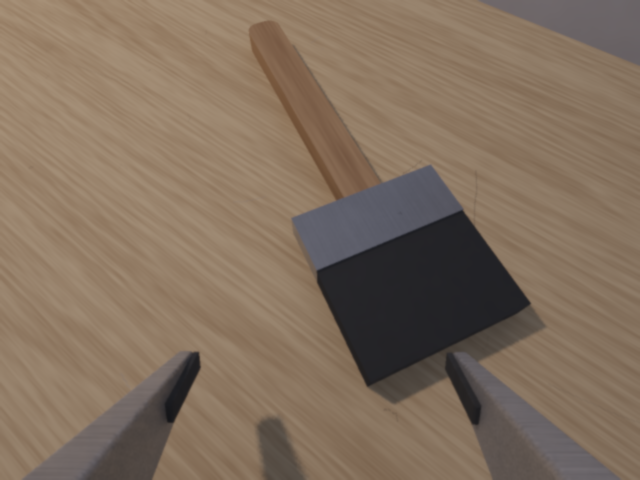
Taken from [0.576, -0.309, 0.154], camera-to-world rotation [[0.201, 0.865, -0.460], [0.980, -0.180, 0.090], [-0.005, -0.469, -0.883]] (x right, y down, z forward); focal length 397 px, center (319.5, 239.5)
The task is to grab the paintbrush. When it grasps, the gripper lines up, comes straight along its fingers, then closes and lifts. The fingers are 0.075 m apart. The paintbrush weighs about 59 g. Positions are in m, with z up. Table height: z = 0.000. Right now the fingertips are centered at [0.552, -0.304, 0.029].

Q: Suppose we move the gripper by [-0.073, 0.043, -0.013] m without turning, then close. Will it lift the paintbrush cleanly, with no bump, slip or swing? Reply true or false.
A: false

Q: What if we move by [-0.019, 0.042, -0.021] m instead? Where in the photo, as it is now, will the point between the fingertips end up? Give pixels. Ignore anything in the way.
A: [418, 298]

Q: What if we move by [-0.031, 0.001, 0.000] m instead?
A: [307, 269]

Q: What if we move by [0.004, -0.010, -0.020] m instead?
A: [297, 389]

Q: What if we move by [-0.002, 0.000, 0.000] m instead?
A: [321, 352]

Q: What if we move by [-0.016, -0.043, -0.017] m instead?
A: [195, 348]

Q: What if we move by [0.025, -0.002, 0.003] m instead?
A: [335, 449]
